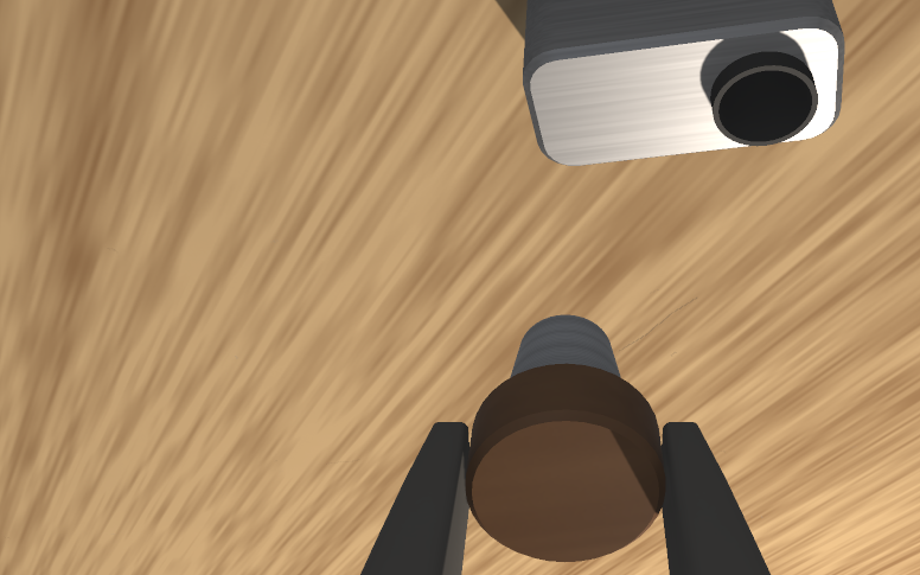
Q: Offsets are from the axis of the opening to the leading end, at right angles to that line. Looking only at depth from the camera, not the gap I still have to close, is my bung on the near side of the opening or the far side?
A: It's on the near side.
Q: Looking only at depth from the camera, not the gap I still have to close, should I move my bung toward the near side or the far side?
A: Toward the far side.
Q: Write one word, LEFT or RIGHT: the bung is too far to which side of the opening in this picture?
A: LEFT
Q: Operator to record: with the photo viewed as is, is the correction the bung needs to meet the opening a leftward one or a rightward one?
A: Rightward
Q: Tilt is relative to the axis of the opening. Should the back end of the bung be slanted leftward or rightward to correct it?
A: It should be slanted leftward.
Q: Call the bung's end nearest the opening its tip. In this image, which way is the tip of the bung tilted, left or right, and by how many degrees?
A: Left, 3 degrees
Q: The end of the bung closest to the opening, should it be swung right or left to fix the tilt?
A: It should be swung right.
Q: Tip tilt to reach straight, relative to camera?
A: 19° toward the camera.
